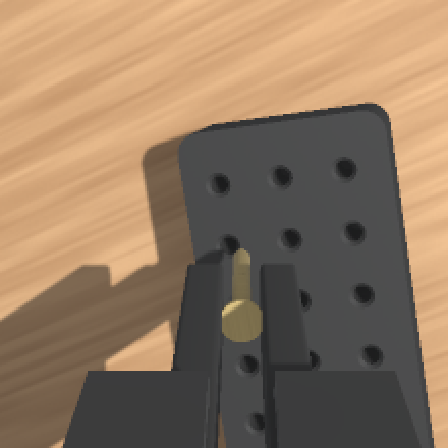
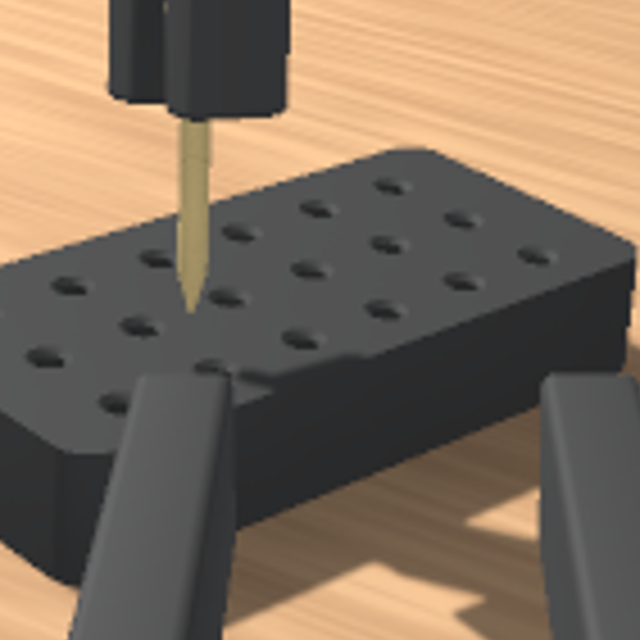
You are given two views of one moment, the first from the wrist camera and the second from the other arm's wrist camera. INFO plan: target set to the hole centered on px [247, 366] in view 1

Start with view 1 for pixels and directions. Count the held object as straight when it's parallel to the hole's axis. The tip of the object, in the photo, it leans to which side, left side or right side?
left
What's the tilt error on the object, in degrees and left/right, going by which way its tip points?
12° left
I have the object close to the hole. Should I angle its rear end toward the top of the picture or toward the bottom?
Top
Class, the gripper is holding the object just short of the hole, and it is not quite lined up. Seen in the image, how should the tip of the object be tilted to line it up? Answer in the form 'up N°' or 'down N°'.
down 6°
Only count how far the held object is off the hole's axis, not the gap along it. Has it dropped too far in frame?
No
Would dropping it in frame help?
Yes
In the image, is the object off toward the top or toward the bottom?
Top
